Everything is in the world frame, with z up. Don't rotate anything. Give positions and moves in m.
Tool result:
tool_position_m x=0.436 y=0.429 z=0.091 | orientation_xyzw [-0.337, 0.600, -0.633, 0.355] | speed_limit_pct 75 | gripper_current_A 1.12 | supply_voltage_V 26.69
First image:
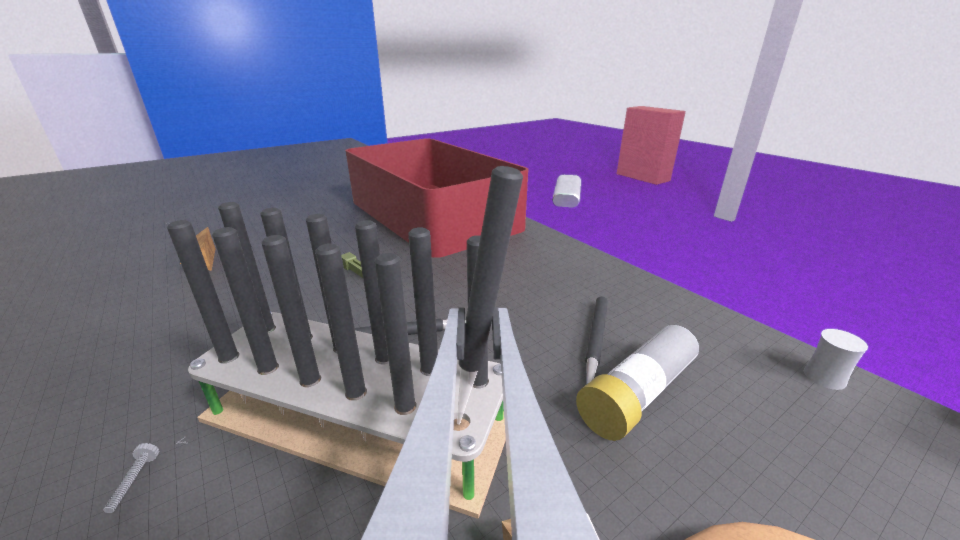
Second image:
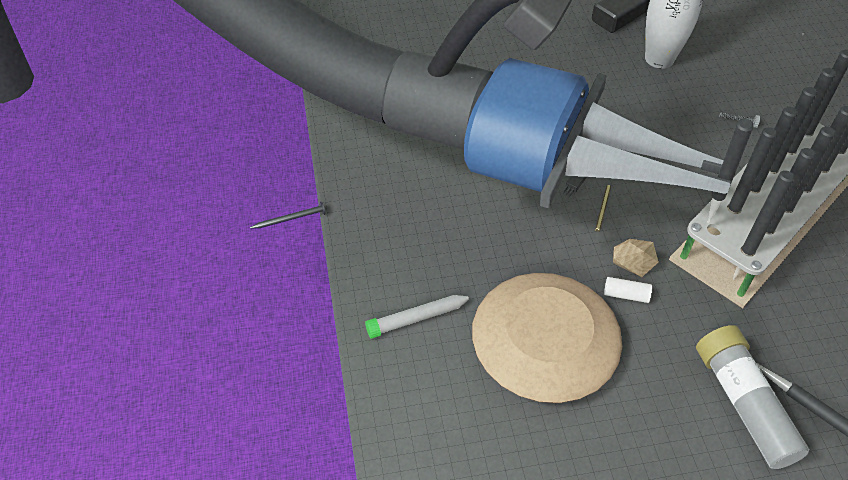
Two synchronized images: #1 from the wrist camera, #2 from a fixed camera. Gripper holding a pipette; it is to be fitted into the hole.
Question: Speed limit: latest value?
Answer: 75%
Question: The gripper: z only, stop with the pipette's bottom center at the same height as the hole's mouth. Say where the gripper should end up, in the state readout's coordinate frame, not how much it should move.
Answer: x=0.436 y=0.429 z=0.086
